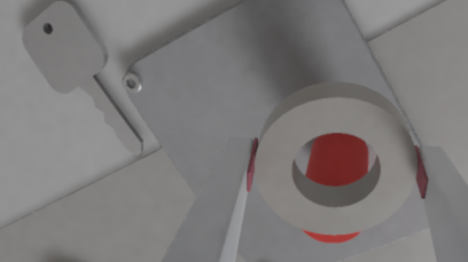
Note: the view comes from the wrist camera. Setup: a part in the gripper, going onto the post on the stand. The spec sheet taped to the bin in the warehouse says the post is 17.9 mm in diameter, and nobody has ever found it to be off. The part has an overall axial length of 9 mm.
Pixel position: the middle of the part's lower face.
(335, 151)
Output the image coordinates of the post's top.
(331, 216)
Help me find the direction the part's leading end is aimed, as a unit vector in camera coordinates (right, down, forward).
[0.02, -0.30, 0.95]
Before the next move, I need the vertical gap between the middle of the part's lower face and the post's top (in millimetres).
3.1 mm
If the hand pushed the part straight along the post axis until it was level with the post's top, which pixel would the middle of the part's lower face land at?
(336, 145)
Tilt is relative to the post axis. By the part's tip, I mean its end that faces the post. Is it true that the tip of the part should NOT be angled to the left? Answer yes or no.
yes
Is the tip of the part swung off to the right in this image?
No.
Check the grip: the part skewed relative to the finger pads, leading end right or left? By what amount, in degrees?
0°
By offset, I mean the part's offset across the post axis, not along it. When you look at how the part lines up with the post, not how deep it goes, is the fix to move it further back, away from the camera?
Yes
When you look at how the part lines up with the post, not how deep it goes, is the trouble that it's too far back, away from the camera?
No
